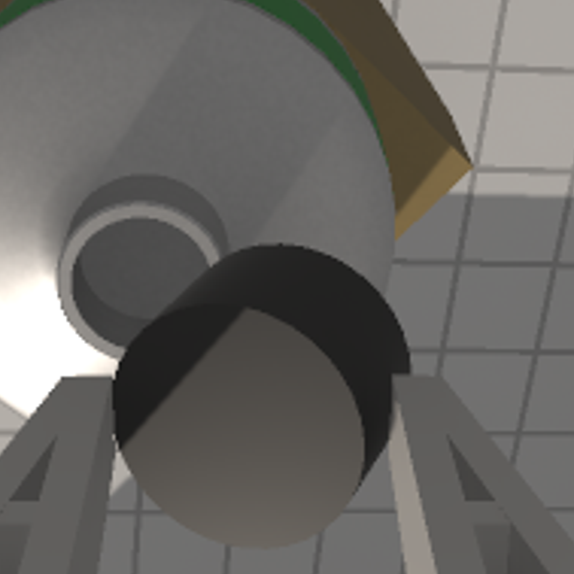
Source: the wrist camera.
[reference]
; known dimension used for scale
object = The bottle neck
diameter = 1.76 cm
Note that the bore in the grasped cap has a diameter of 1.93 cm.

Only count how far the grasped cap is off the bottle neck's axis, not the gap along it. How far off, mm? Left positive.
-15.2 mm
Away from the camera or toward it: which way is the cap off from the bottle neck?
away
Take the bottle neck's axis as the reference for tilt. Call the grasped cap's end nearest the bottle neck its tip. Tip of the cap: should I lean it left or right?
Left.
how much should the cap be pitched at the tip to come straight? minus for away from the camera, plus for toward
-3°
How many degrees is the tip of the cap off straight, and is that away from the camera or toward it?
3°, toward the camera
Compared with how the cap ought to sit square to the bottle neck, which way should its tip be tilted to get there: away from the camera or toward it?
Away from the camera
